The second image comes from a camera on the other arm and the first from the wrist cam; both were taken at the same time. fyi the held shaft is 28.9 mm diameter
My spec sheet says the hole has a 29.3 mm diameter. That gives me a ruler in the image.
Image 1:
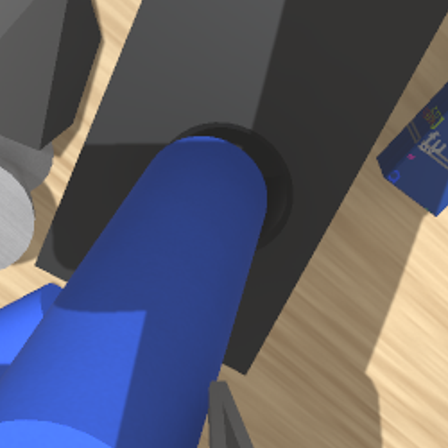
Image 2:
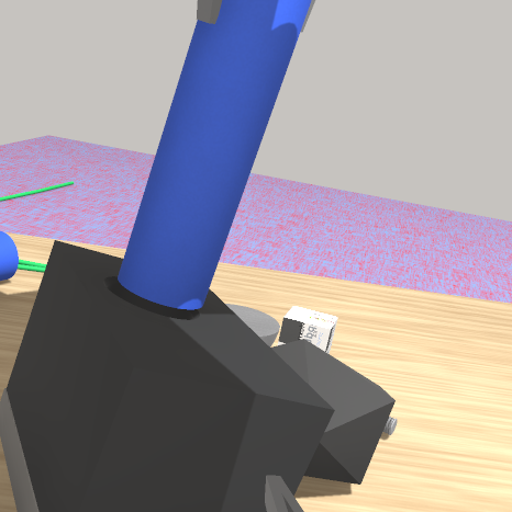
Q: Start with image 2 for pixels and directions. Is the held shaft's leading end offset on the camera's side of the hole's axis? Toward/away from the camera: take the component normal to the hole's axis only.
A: no

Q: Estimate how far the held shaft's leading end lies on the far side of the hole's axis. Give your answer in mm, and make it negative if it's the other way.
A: 3.4

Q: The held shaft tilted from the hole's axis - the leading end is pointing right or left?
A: right

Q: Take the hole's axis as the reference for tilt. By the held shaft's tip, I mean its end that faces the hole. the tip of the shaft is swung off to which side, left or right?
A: right

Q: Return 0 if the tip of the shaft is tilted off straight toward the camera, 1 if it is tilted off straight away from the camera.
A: 1
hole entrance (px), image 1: (222, 191)
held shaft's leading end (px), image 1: (203, 196)
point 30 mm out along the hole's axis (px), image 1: (191, 241)
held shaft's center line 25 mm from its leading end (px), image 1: (183, 239)
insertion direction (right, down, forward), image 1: [0.25, -0.34, 0.91]
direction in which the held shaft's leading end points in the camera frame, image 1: [0.20, -0.34, 0.92]
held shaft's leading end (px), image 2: (160, 290)
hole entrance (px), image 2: (151, 297)
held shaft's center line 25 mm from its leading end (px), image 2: (185, 216)
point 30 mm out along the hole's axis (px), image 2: (185, 208)
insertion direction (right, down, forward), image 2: [-0.34, 0.89, 0.29]
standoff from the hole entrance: 2.4 mm
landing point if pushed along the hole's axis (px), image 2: (158, 297)
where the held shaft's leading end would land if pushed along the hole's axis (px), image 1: (206, 193)

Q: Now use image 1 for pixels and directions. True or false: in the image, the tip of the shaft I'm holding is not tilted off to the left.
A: False

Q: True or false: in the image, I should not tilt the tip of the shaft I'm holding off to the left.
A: True
